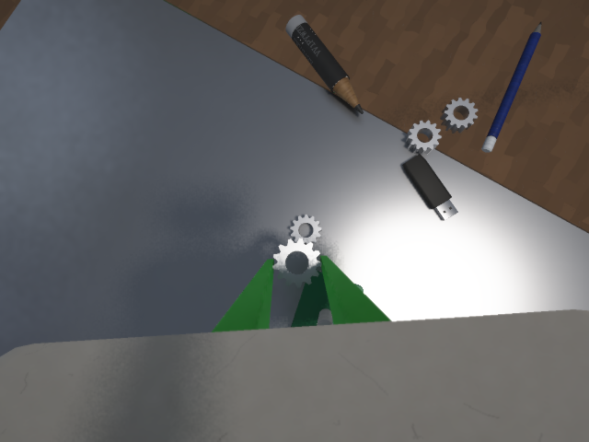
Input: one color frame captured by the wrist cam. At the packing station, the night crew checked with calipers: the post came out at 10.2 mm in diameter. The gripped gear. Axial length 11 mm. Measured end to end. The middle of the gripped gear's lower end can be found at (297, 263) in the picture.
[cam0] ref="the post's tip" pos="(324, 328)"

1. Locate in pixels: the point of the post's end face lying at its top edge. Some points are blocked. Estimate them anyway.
(324, 322)
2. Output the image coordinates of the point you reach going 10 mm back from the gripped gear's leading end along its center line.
(297, 262)
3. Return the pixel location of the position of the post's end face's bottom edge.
(324, 334)
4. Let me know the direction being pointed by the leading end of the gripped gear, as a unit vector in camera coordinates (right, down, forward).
[0.02, 0.15, 0.99]
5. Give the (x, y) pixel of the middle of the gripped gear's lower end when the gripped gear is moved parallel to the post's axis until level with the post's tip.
(302, 262)
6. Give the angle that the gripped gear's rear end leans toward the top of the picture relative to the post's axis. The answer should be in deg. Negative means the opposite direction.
2
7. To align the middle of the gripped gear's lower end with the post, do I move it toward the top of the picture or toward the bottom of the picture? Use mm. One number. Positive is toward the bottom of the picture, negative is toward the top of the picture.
40
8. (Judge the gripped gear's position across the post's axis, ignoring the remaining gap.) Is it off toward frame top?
Yes
